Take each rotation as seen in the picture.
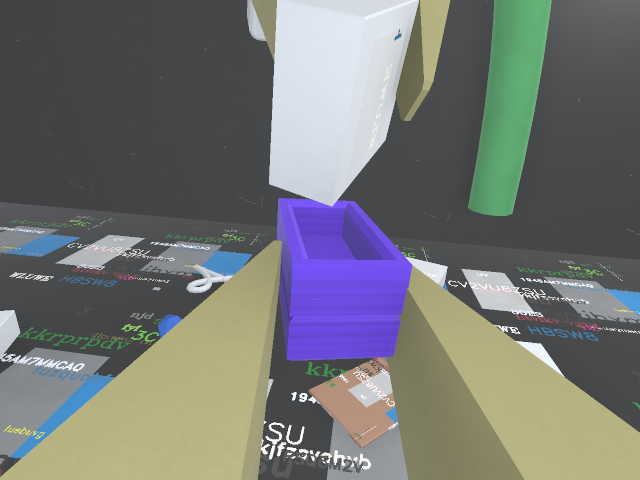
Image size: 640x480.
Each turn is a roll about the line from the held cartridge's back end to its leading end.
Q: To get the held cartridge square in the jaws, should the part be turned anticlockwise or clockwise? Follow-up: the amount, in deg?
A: 31 degrees anticlockwise
